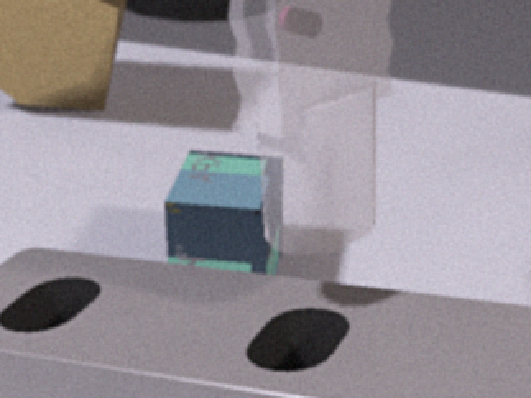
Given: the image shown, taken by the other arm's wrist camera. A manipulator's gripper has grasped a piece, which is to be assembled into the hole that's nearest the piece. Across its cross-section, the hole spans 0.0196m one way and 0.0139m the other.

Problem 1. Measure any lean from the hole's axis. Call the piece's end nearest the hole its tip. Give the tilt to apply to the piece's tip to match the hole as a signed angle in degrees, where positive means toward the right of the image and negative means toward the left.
+2°
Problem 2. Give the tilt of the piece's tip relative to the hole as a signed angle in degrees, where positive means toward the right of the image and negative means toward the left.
-2°
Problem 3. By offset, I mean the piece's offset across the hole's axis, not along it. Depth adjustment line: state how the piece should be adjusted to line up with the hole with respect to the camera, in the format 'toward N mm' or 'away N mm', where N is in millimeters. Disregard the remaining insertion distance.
toward 11.0 mm
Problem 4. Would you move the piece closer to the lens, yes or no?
Yes
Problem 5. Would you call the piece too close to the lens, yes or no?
No
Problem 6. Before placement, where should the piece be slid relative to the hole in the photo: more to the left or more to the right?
It should be slid more to the left.
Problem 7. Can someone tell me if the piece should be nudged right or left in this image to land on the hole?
It should be nudged left.
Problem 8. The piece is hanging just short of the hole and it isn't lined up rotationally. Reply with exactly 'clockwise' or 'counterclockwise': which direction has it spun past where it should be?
clockwise
